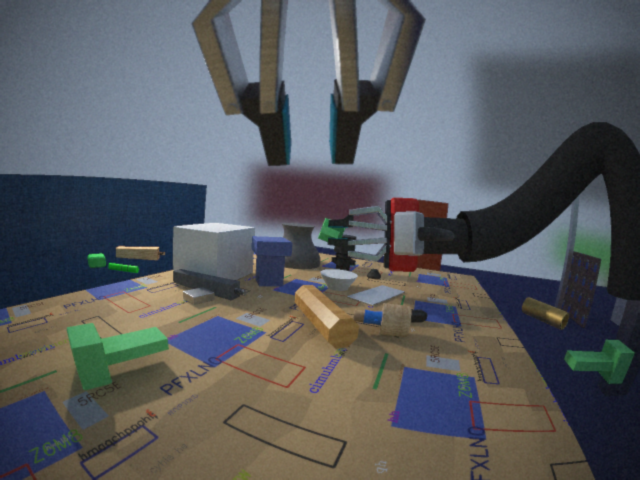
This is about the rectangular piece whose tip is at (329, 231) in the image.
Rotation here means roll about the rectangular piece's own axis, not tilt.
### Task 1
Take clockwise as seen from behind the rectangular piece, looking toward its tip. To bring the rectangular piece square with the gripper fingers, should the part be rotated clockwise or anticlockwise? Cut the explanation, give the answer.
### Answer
clockwise
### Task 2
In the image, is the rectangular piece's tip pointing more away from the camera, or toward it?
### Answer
toward
